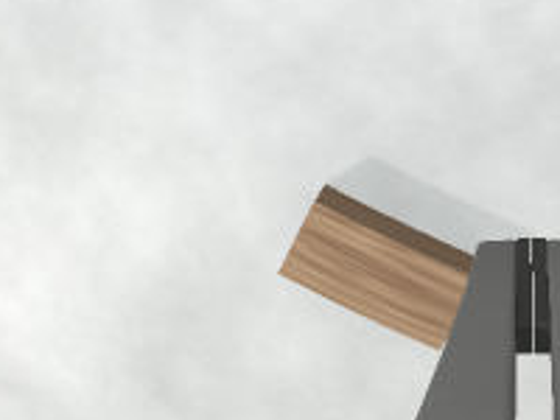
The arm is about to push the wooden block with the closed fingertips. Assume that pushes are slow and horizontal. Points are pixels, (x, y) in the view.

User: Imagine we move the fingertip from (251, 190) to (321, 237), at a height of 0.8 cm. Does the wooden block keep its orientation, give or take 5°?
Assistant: Yes
